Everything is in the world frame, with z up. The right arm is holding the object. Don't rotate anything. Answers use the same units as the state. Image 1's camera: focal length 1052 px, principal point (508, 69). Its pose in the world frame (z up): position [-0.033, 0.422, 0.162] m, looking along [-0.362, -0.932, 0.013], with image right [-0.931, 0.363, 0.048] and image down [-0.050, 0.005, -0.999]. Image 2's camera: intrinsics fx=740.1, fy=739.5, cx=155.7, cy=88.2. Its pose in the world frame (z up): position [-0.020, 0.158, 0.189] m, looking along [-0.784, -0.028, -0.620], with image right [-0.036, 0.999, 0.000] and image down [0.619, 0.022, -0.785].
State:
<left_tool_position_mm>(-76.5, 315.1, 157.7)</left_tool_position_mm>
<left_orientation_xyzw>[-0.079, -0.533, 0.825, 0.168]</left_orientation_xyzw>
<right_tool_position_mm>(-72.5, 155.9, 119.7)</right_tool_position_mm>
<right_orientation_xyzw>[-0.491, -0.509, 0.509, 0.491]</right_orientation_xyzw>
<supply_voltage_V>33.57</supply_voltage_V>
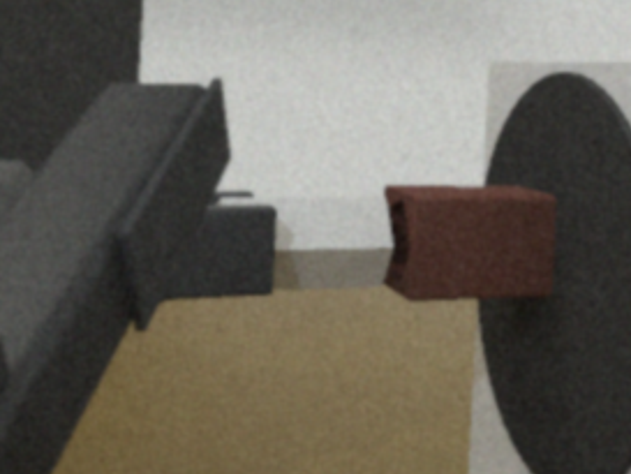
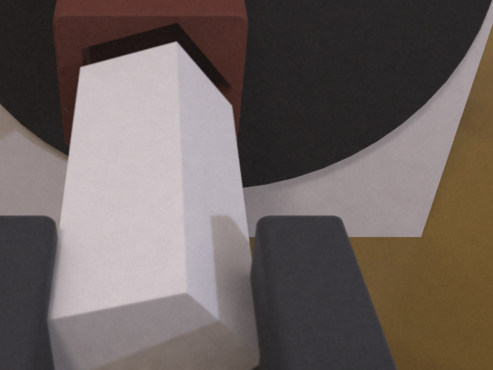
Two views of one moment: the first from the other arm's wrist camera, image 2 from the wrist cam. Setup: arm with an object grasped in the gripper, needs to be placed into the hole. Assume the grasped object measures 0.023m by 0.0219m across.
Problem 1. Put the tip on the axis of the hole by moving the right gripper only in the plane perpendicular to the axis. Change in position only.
(0.0, 0.1, -0.3)
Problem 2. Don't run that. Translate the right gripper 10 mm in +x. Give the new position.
(-62.5, 155.9, 119.7)
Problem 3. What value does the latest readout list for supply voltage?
33.57 V
